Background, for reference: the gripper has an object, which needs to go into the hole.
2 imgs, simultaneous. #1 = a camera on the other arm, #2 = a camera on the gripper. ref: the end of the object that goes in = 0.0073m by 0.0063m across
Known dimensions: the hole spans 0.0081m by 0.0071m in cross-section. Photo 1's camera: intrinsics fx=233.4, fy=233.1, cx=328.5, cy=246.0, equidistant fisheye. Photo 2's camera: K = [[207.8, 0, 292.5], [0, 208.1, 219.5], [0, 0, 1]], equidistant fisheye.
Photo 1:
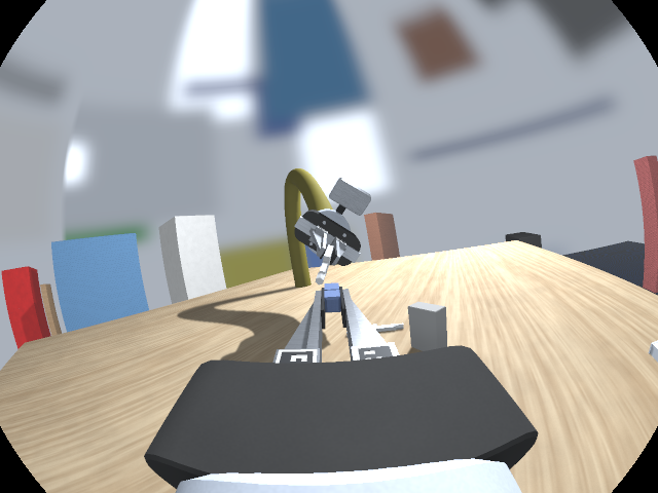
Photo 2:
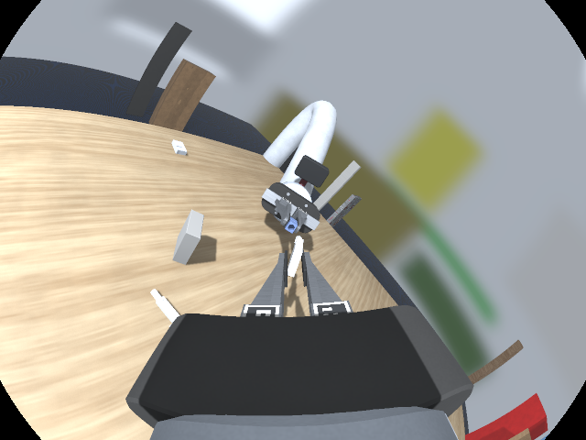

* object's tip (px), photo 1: [319, 281]
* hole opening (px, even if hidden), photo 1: [332, 290]
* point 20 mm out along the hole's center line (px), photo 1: [331, 279]
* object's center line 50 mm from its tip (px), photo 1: [326, 260]
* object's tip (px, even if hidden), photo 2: [298, 238]
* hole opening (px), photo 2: [291, 227]
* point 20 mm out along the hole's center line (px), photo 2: [291, 233]
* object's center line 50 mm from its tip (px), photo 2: [295, 253]
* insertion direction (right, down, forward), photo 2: [-0.01, -0.26, 0.97]
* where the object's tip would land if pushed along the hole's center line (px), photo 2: [297, 232]
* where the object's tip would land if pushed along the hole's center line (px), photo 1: [318, 291]

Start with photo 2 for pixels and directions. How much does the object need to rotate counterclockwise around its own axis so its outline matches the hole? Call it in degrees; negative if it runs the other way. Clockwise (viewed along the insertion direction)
-15.7

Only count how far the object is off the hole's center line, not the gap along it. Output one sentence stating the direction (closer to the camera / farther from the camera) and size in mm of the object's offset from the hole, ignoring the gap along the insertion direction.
The object is 6.3 mm farther from the camera.

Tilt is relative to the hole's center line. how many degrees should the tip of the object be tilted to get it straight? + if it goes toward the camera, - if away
+5.9°

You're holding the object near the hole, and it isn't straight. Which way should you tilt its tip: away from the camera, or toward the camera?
toward

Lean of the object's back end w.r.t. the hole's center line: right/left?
left

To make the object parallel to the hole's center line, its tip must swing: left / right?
left
